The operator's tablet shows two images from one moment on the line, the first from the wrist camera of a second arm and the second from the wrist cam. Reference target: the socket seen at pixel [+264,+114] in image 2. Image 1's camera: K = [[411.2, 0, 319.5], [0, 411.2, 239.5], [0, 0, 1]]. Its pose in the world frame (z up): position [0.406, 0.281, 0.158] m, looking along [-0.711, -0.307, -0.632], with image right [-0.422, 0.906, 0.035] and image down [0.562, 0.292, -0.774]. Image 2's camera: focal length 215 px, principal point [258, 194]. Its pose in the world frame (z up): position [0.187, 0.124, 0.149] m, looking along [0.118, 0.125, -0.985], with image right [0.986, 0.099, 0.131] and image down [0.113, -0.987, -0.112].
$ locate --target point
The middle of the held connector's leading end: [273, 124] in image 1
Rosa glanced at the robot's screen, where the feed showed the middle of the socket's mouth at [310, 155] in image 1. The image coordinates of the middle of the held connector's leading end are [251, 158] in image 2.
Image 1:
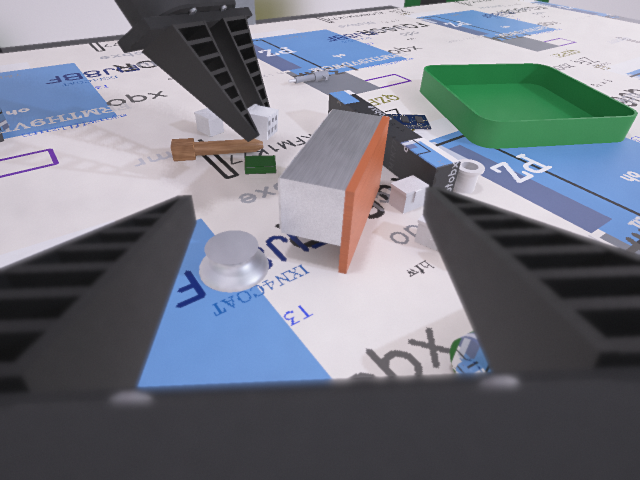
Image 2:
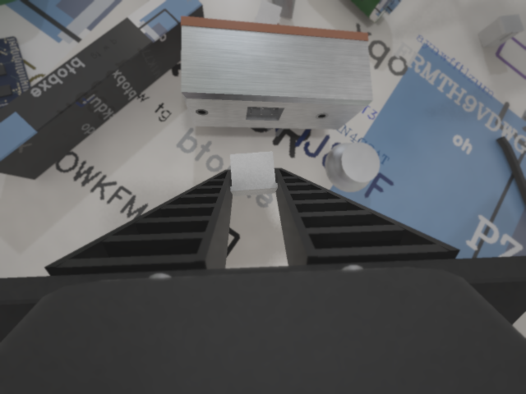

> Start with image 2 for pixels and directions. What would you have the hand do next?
Swing the held connector's back end 3 degrees left and 3 degrees to the far side, pivoting on its leading end. Turn it 7 degrees clockwise, as seen from its back end. Move the held connector 7 mm right and 13 mm to the far side. Then guide it straight in.
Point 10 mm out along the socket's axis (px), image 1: [295, 152]
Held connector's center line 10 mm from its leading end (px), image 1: [258, 121]
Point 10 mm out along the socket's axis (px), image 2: [264, 131]
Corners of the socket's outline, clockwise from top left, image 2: [247, 106], [284, 107], [278, 120], [245, 119]
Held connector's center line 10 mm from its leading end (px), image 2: [253, 178]
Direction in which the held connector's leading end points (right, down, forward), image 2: [-0.08, -0.98, 0.16]
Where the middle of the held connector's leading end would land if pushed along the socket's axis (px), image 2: [250, 102]
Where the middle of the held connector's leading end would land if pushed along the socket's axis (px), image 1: [315, 131]
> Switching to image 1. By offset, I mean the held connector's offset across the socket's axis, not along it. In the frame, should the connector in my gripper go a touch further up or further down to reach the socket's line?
down
